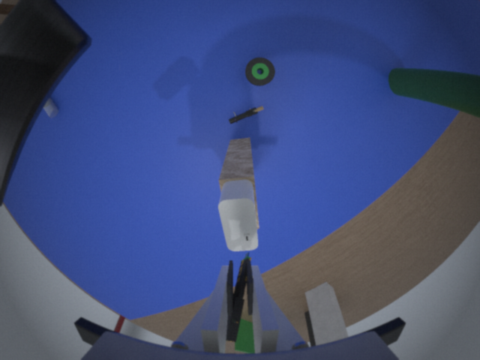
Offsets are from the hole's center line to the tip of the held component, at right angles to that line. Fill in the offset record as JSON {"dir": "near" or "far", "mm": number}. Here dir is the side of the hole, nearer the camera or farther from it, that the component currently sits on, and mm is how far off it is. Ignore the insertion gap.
{"dir": "far", "mm": 2.1}
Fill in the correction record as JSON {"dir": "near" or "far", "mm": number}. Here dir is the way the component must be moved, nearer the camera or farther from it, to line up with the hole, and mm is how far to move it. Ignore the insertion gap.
{"dir": "near", "mm": 2.1}
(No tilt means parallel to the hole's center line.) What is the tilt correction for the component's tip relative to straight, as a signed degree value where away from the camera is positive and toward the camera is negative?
+11.5°
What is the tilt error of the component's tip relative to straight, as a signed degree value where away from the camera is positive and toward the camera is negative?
-11.5°
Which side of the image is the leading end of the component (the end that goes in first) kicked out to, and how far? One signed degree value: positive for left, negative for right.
-10.2°
